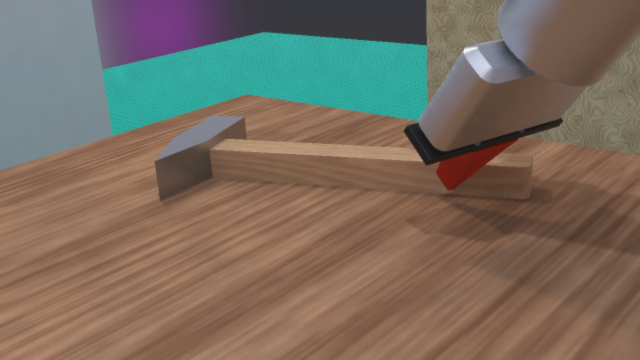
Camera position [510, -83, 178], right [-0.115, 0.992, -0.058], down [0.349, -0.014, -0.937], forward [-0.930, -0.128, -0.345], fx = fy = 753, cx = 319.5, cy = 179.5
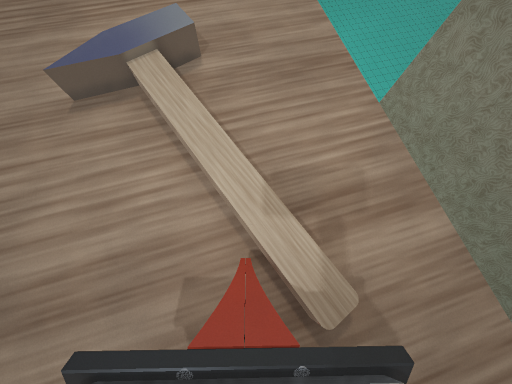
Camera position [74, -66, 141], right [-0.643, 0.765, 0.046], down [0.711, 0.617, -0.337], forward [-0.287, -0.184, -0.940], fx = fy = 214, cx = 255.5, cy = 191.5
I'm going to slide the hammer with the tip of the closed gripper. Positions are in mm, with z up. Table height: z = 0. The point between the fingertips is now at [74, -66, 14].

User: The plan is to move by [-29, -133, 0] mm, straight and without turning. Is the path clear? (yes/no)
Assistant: yes

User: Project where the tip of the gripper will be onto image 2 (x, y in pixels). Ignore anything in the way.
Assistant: [130, 107]
